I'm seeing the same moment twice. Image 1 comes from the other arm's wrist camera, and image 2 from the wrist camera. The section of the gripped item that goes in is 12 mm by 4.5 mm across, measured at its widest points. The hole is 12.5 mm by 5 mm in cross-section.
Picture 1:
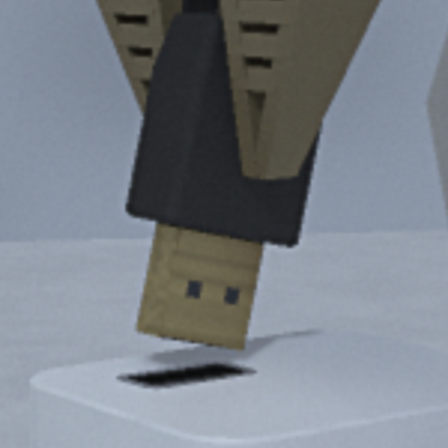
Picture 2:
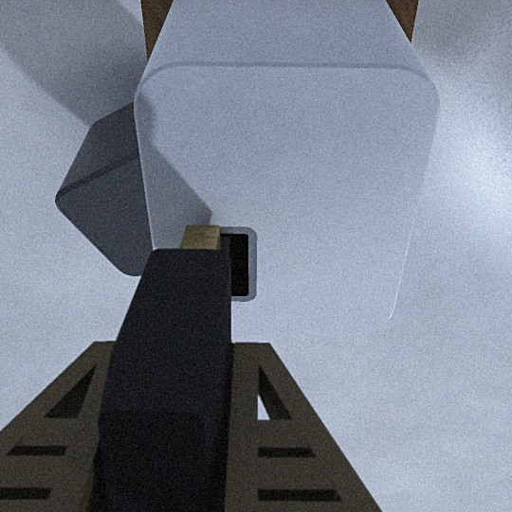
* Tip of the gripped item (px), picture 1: (189, 341)
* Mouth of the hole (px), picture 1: (186, 374)
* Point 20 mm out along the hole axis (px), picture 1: (188, 187)
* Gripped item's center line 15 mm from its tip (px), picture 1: (216, 205)
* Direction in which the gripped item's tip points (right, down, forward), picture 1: [-0.19, 0.98, 0.03]
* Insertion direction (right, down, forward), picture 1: [0.01, 0.98, 0.17]
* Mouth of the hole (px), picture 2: (231, 266)
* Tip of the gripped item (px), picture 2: (204, 263)
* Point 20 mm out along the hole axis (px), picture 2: (223, 392)
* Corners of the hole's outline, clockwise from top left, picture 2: (211, 233), (248, 233), (248, 296), (215, 295)
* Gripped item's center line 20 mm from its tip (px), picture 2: (182, 365)
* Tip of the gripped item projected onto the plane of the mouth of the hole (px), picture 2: (205, 250)
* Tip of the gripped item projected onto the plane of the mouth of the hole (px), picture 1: (189, 365)
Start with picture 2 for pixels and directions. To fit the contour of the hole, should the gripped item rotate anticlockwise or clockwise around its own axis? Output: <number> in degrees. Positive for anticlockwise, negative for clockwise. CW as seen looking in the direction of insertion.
0
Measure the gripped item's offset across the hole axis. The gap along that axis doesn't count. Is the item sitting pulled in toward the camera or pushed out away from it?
Pulled in toward the camera, 2.7 mm.
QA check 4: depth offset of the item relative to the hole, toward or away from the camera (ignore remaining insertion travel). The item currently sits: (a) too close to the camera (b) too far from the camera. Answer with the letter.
a
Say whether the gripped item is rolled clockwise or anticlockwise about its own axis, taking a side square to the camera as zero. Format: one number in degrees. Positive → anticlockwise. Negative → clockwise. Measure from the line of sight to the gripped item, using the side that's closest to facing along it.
12
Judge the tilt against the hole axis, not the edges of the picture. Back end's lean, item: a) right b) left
b
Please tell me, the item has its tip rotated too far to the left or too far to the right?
Too far to the right.
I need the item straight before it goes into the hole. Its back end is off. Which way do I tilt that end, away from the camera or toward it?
Away from the camera.
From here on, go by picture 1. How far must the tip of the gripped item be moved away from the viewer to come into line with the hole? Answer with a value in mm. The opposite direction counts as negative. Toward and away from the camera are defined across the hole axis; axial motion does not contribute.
-4.6
